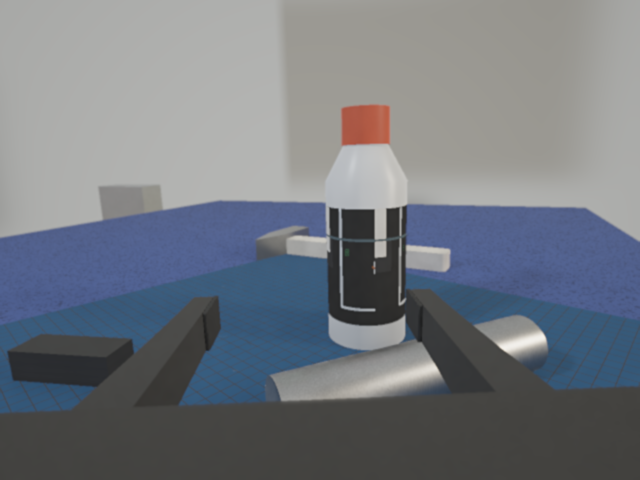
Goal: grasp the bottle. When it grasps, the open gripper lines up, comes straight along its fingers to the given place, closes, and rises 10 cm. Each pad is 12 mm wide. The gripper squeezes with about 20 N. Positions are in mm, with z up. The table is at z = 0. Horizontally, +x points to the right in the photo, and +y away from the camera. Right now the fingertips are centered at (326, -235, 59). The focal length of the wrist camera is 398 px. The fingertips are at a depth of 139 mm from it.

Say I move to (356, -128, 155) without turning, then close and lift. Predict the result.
The fingers miss it, and close on air.

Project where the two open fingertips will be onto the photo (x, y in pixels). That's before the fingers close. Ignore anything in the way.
(305, 78) and (420, 75)
